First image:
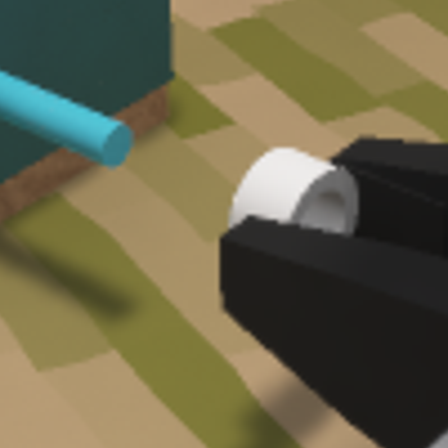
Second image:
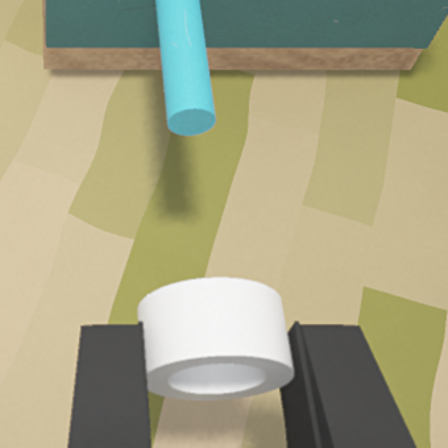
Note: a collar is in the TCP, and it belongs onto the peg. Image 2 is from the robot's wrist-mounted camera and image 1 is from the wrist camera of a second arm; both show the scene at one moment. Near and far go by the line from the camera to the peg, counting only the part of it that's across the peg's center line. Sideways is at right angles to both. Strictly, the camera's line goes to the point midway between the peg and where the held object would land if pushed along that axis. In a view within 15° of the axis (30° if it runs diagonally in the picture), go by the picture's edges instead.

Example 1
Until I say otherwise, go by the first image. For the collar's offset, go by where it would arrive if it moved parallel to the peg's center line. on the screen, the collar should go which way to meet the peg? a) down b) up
a

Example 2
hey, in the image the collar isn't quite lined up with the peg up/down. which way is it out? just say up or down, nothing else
up

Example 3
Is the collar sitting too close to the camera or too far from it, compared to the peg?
Too close

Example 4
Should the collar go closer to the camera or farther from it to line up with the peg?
Farther
